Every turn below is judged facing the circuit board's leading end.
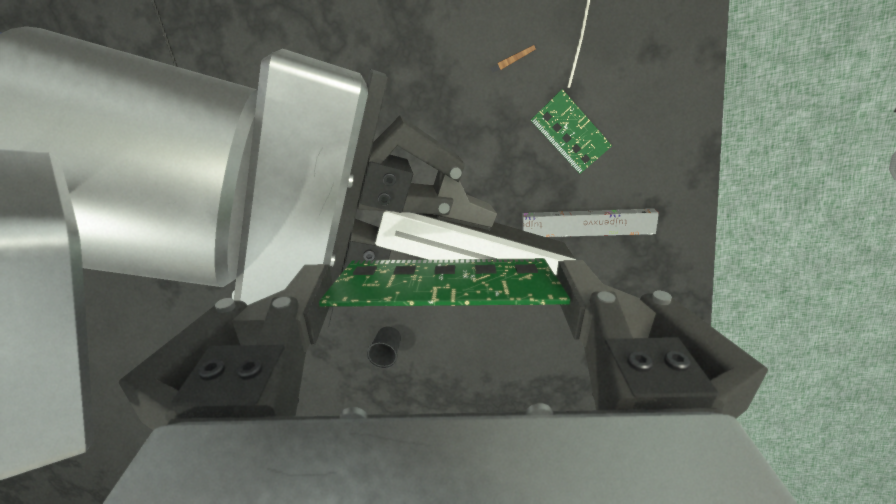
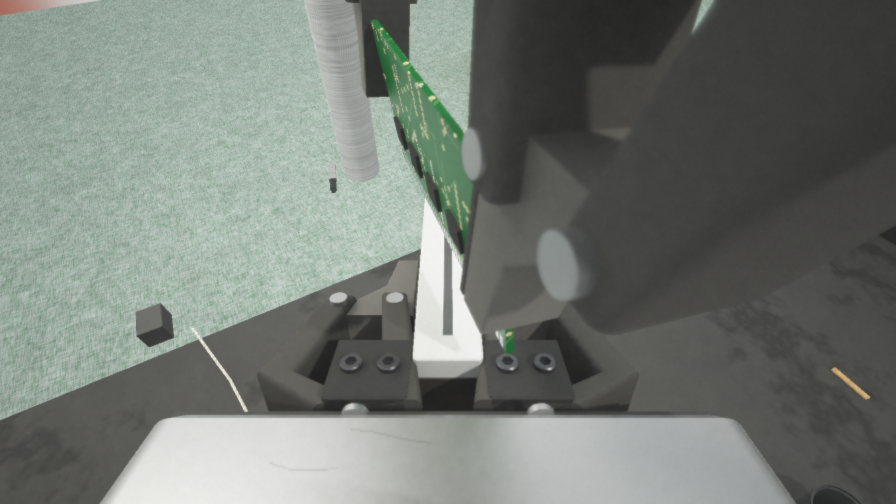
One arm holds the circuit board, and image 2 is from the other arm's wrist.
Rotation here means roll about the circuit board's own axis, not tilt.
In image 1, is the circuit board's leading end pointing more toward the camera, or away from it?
Away
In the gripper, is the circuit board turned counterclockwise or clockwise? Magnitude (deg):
Clockwise, 0.7°
